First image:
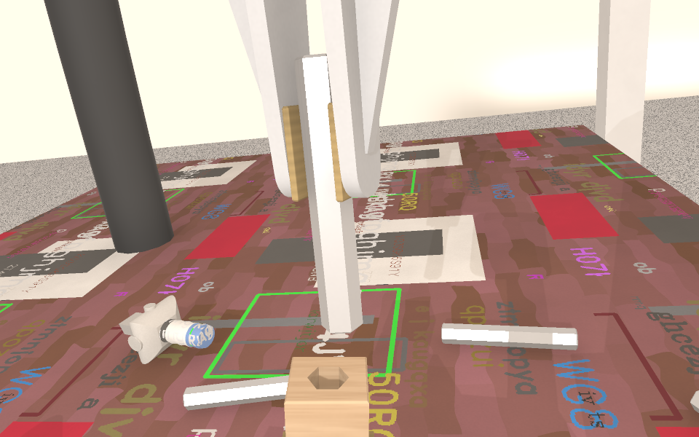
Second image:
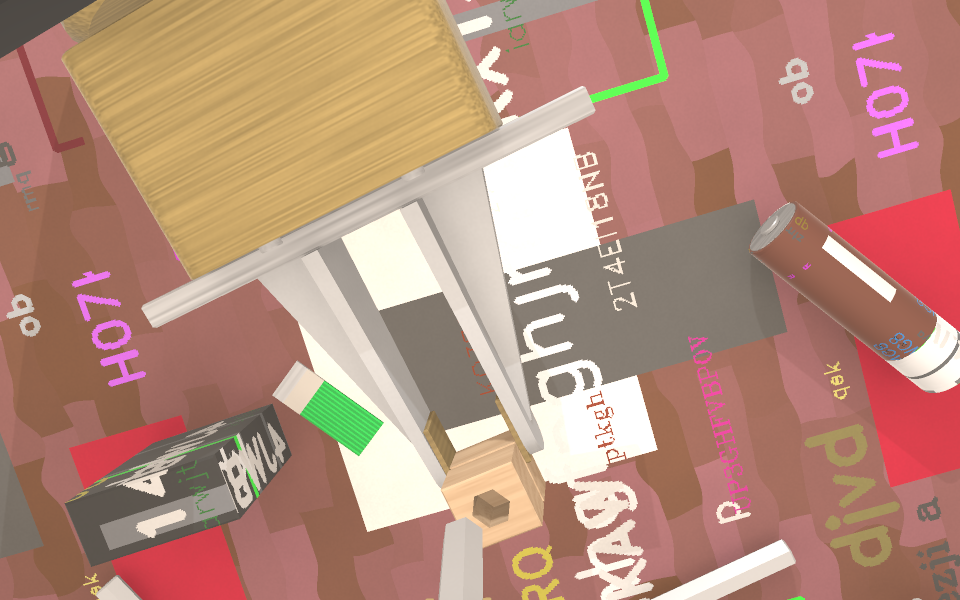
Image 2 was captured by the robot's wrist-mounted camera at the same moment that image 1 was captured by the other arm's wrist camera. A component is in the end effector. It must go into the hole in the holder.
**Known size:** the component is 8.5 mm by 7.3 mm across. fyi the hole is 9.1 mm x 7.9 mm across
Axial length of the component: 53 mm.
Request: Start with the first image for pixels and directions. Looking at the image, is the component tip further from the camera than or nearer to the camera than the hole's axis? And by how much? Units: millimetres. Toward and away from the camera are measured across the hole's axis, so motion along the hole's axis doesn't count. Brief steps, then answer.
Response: The first image: tip at (342, 326), hole at (328, 377)
The second image: tip at (462, 534), hole at (491, 508)
Let g be the gap along the axis, d the offset away from the first image's camera, and s the offset to the right in the first image
s ≈ 3.1 mm
In the first image it looks 9.8 mm out along the axis: 0.8 g + 0.6 d - 0.01 s = 9.8
In the second image it looks -4.3 mm across the axis (right is positive): 0.64 d - 0.77 s = -4.3
Solving: g = 14.5 mm, d = -3.0 mm
Answer: 3.0 mm nearer

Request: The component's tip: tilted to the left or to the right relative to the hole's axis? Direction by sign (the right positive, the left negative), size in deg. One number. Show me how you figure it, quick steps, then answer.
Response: Tip at (342, 326)
50 mm back along its center line: (318, 72)
If it were straight, that would be at (341, 71)
The difference has a component of 22.9 px to the left
At about 5.68 px/mm, that's 22.9 / 5.68 = 4.0 mm
Its rear end leans asin(4.0 / 50) = 5° that way, so its tip points to the right
Answer: 5

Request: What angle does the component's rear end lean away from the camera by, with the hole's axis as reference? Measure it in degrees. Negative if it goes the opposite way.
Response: 6

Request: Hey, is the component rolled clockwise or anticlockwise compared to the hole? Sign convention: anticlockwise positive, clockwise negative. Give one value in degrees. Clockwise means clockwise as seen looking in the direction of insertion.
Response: -4
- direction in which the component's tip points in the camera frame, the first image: [0.08, 0.97, 0.23]
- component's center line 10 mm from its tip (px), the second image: (461, 563)
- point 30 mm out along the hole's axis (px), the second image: (473, 584)
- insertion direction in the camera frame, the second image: [0.12, -0.17, 0.98]
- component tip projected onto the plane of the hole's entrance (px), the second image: (472, 502)
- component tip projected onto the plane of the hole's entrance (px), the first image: (342, 385)

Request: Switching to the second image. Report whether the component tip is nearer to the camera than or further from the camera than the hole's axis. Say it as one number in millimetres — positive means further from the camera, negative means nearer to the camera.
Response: -0.2

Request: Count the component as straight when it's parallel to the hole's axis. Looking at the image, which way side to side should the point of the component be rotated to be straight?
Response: Right
